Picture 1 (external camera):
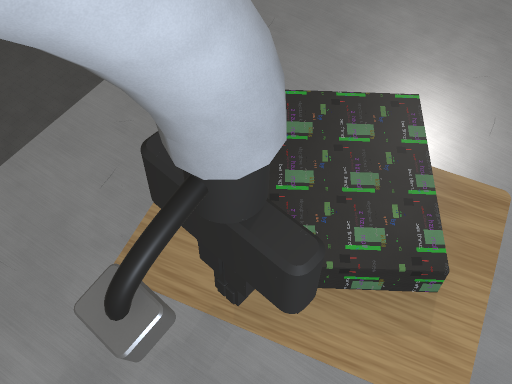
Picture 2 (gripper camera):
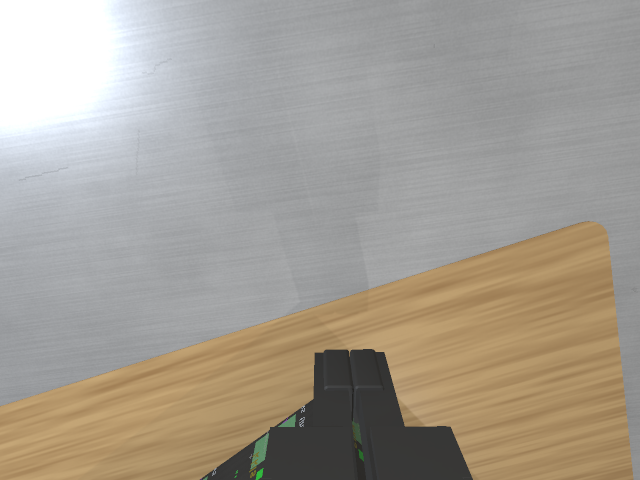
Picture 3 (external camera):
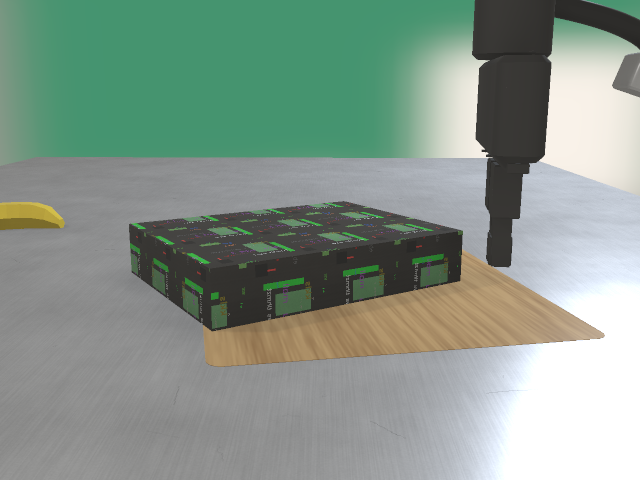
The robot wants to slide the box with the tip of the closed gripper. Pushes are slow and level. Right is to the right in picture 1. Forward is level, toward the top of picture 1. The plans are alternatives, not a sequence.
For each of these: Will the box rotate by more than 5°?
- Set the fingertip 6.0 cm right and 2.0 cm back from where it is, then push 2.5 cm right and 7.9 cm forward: No.
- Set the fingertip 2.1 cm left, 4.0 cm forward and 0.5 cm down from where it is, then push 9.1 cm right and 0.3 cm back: Yes.
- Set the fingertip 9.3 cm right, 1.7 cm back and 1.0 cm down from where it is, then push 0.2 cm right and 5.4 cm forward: No.
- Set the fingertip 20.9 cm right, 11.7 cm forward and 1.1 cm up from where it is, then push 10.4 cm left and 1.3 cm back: No.
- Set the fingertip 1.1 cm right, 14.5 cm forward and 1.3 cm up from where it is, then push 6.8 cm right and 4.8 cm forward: Yes.
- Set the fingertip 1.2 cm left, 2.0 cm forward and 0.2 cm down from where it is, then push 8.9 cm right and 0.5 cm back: Yes.
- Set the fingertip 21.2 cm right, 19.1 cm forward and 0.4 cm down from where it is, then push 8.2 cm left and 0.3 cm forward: Yes.
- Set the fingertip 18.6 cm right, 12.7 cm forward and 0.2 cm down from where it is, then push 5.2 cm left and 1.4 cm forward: Yes.
